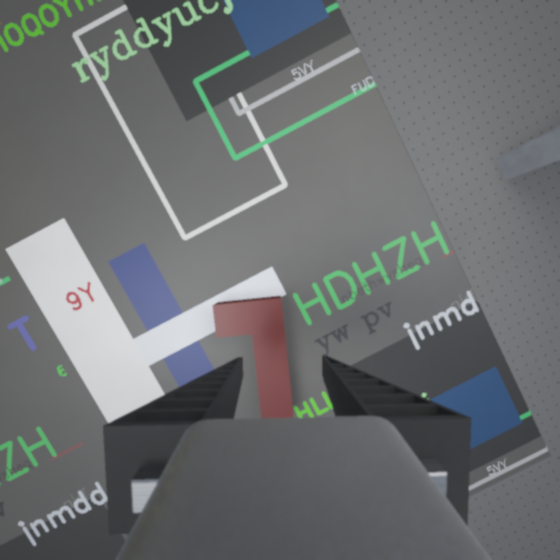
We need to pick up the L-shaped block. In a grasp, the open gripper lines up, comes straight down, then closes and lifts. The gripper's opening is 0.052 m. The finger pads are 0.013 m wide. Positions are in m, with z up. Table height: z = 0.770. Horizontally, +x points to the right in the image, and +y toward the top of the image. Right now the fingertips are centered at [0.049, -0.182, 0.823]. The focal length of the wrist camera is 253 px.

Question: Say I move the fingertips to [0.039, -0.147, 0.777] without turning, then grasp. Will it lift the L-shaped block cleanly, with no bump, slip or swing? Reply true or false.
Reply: false

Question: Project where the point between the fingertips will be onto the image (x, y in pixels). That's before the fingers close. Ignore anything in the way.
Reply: [269, 302]

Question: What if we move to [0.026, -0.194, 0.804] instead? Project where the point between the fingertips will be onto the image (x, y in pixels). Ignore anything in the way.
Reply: [251, 371]

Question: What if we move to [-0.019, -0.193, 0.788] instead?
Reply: [196, 361]

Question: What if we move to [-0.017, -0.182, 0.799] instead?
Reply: [194, 353]

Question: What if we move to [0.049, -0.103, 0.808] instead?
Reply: [282, 247]

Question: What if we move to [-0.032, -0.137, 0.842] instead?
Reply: [141, 301]

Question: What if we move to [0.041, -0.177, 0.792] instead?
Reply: [271, 342]

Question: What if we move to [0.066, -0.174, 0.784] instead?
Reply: [302, 336]

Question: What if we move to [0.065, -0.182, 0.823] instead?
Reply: [307, 365]
